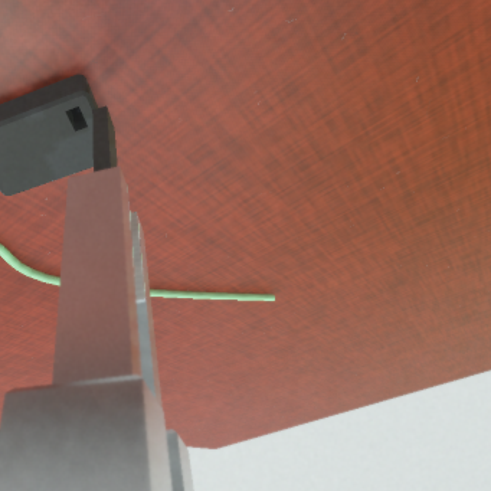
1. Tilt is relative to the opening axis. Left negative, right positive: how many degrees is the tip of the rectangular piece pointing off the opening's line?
6°
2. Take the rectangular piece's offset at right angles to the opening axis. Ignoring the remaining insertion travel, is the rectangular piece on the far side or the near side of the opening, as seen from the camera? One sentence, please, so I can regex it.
It is on the near side.
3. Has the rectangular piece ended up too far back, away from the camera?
No
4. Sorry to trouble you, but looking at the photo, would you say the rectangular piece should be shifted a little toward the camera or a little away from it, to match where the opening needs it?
away
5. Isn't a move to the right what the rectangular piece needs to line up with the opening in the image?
No
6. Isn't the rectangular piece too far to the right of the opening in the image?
Yes
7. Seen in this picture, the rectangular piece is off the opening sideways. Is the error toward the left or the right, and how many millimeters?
Toward the right, 11.7 mm
